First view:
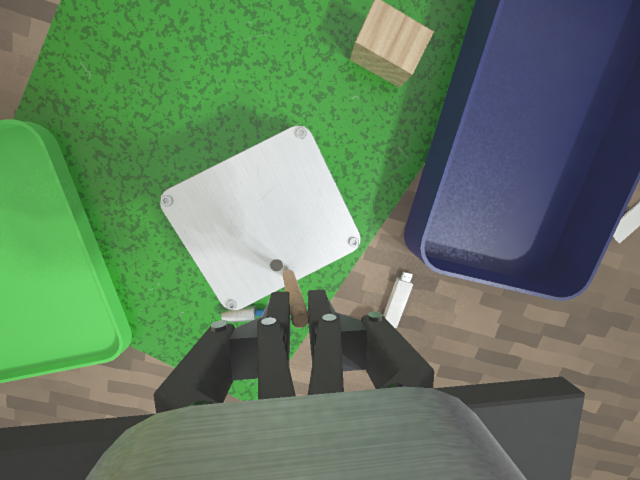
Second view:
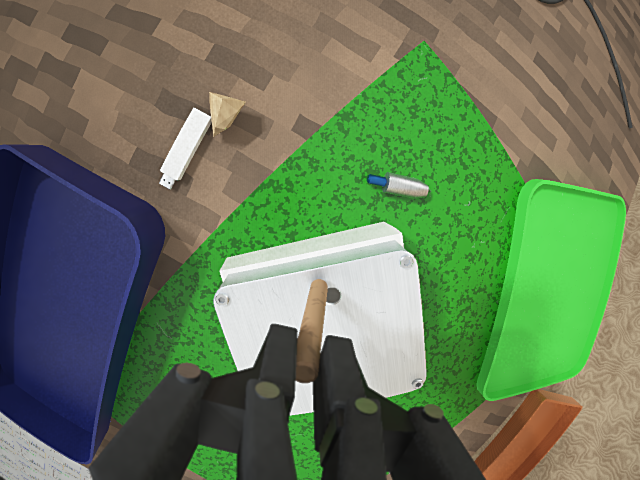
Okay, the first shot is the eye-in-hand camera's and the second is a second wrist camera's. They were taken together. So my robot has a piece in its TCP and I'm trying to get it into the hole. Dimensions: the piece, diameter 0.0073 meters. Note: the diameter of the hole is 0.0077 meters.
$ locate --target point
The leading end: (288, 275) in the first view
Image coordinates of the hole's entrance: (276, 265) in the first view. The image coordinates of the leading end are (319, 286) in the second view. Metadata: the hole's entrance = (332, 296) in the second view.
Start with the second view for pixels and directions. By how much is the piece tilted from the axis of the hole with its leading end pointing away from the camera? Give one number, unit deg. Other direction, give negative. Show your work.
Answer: If it were straight, the piece would be seen about 22° from end-on
It's seen about 22° from end-on
Its tail end leans 22 - 22 = 0°
So: 0
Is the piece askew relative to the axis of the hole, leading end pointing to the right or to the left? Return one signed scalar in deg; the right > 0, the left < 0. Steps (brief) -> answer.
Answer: Leading end at (319, 286)
50 mm back along its center line: (307, 351)
If it were straight, that would be at (325, 351)
The difference has a component of 17.9 px to the left
At about 3.54 px/mm, that's 17.9 / 3.54 = 5.1 mm
Its tail end leans asin(5.1 / 50) = 6° that way, so its leading end points to the right
So: +6
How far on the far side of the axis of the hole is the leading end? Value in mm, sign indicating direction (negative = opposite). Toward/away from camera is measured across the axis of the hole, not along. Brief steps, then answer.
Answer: The second view: leading end at (319, 286), hole at (332, 296)
The first view: leading end at (288, 275), hole at (276, 265)
Let g be the gap along the axis, d the offset away from the second view's camera, and s the offset to the right in the second view
s ≈ -4.9 mm
In the second view it looks -5.1 mm out along the axis: 0.41 g + 0.91 d + 0.04 s = -5.1
In the first view it looks 4.0 mm out along the axis: 0.29 g - 0.77 d + 0.57 s = 4.0
Solving: g = 4.2 mm, d = -7.3 mm
So: -7.3
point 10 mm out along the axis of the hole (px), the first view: (275, 270)
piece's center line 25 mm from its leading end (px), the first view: (292, 289)
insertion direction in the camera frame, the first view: [-0.11, -0.18, 0.98]
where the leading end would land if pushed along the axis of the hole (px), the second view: (318, 282)
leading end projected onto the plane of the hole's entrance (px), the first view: (288, 272)
